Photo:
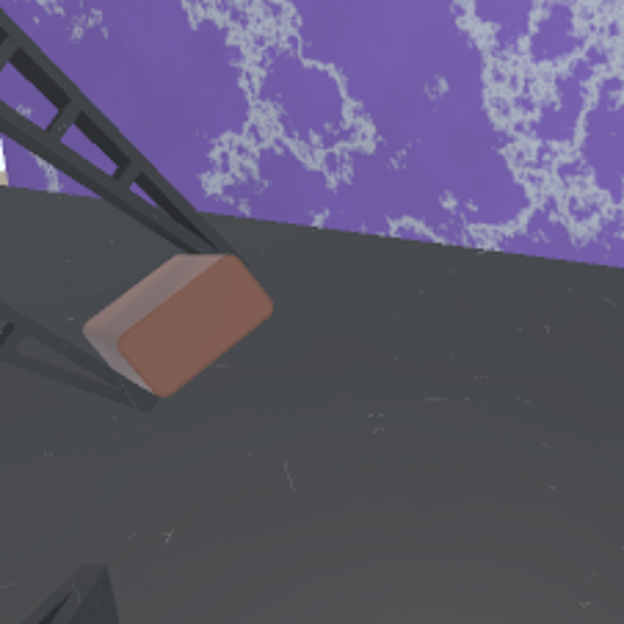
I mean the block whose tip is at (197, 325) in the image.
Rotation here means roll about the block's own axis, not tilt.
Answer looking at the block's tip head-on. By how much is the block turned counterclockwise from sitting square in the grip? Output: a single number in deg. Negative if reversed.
-18
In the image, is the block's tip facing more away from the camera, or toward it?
Toward
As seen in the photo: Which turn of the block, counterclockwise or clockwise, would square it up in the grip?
Counterclockwise
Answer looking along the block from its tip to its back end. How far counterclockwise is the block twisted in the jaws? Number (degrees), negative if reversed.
-18
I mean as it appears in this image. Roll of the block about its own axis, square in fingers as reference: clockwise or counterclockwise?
Clockwise
